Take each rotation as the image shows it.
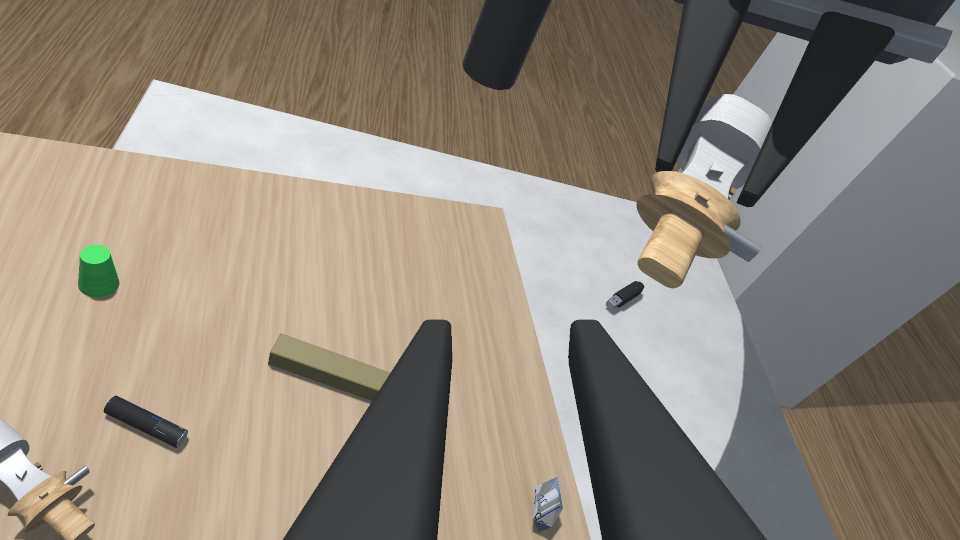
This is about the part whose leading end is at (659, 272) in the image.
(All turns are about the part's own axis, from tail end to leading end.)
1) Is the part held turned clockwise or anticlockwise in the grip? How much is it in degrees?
13 deg clockwise
